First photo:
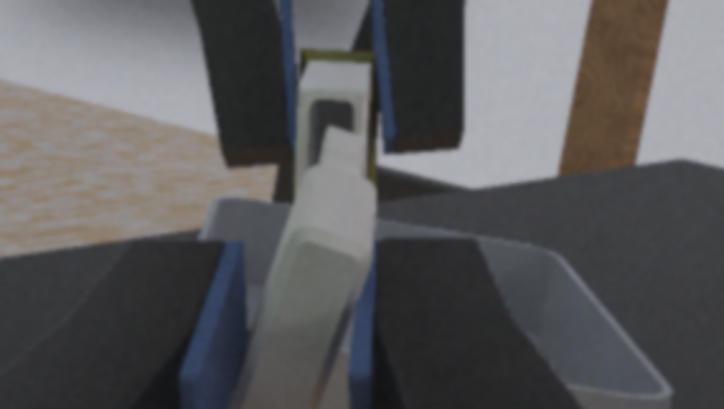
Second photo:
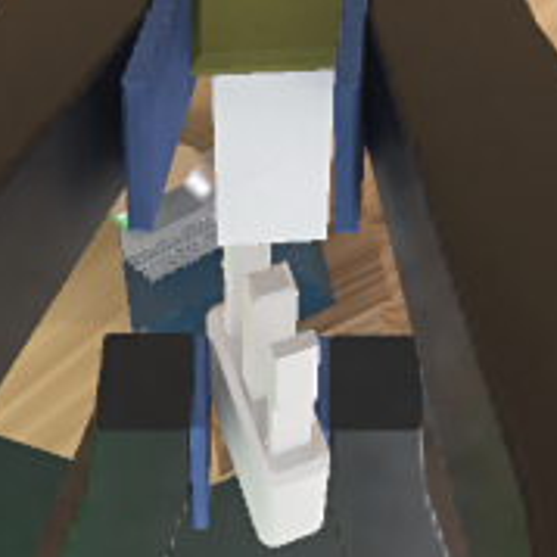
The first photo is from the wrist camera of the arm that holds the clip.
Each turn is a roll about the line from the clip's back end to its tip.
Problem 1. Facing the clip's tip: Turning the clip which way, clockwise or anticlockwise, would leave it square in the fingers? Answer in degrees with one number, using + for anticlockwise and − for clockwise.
-21
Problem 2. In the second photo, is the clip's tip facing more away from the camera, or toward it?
toward
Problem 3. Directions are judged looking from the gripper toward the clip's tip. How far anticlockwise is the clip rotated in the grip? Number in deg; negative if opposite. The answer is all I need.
-21
